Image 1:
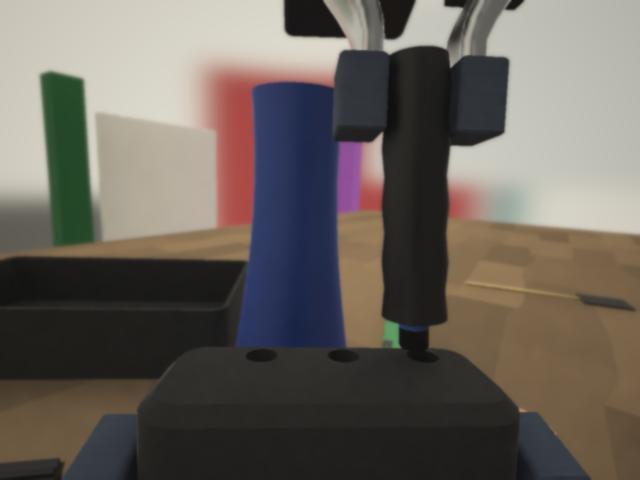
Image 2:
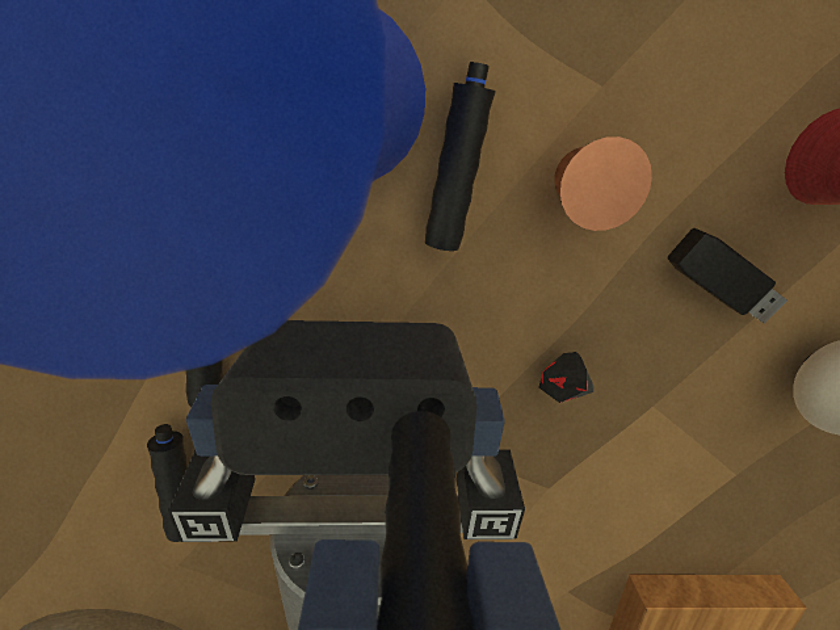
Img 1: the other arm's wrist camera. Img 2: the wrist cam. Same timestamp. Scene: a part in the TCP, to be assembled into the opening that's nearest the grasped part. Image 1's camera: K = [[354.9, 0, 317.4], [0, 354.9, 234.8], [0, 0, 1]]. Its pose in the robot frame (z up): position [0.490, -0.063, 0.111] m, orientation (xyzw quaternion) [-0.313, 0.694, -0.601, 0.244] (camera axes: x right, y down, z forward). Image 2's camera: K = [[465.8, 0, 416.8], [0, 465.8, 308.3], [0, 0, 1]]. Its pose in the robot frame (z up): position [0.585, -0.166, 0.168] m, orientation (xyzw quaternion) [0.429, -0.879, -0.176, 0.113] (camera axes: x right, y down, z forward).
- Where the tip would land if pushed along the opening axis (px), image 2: x=420, y=414
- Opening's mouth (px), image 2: x=431, y=409
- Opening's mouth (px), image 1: x=422, y=356
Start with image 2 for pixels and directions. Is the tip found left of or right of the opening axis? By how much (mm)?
2.8 mm left
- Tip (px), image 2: x=420, y=421
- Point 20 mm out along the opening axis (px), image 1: x=427, y=264
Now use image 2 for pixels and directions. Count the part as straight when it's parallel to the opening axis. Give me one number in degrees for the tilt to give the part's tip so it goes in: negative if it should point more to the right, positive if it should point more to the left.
+2.6°
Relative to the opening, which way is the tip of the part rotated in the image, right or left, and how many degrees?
Right, 2.6 degrees
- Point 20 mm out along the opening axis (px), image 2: x=438, y=461
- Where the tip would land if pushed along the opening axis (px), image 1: x=413, y=358
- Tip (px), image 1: x=413, y=345
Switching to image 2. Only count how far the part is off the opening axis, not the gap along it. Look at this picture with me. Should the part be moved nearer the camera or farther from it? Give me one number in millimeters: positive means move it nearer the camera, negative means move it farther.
+1.0 mm
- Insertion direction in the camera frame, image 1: [-0.03, 1.00, 0.07]
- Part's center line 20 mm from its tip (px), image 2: x=421, y=476
